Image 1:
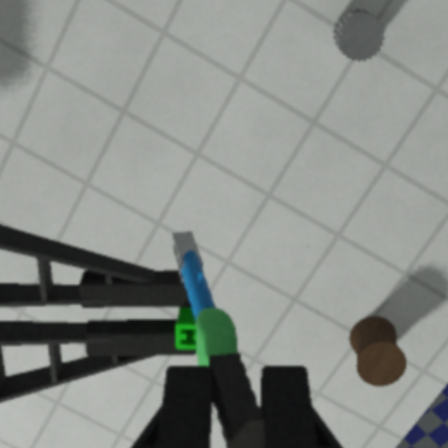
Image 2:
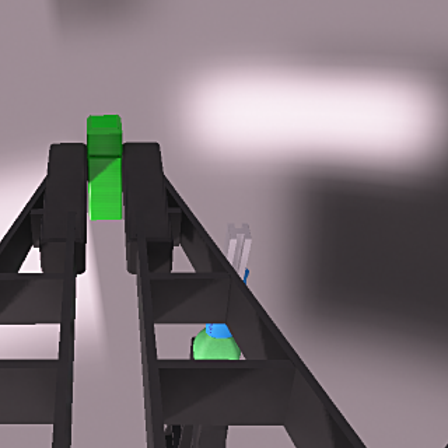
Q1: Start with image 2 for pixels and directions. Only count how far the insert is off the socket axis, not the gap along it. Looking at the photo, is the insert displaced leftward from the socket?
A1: No

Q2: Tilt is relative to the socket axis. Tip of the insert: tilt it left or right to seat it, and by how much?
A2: Left by 2°

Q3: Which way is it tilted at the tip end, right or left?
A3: right

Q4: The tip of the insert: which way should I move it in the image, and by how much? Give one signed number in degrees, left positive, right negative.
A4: 2°

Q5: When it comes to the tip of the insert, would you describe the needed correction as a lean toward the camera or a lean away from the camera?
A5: Away

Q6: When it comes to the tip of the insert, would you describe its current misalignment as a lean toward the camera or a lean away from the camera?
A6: Toward
